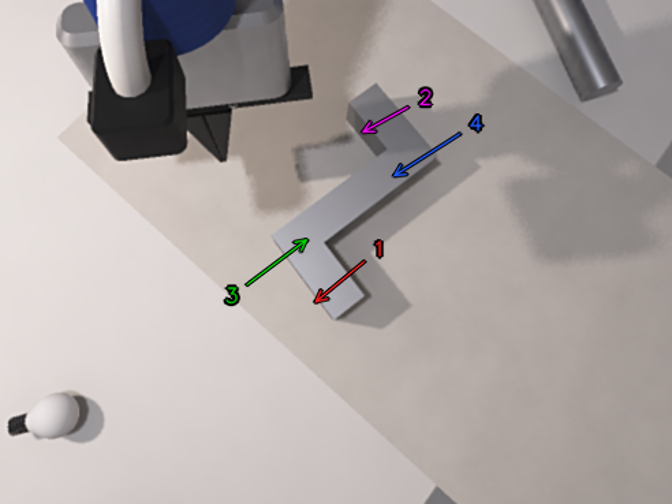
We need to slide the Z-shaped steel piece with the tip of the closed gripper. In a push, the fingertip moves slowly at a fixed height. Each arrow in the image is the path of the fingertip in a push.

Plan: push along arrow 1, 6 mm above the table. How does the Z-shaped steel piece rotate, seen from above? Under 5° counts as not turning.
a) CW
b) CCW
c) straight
a
